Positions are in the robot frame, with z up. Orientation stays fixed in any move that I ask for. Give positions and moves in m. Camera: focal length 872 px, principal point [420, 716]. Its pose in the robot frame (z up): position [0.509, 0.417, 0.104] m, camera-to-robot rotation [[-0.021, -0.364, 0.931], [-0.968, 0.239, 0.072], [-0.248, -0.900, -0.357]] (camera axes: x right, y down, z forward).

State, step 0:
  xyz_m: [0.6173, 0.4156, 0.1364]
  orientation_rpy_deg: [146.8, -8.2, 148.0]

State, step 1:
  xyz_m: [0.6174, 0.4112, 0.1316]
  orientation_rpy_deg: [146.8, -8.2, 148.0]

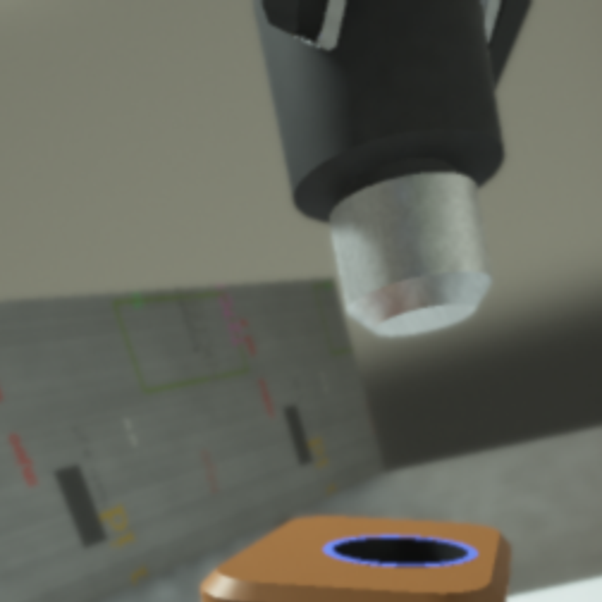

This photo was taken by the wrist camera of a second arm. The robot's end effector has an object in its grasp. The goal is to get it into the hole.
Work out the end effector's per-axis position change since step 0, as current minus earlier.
[0.0001, -0.0044, -0.0048]
